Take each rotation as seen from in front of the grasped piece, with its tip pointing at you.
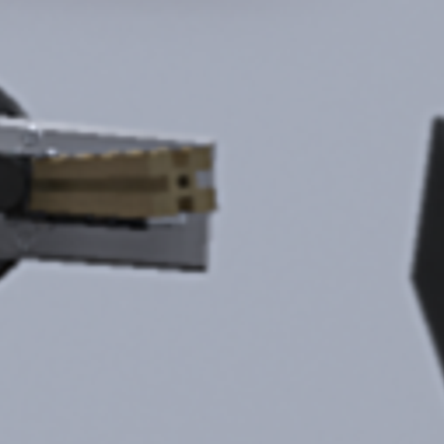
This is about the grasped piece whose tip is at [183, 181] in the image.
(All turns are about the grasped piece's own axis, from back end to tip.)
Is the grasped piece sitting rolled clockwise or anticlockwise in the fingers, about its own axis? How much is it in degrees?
11° anticlockwise
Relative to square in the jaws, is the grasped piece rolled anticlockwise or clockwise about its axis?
Anticlockwise
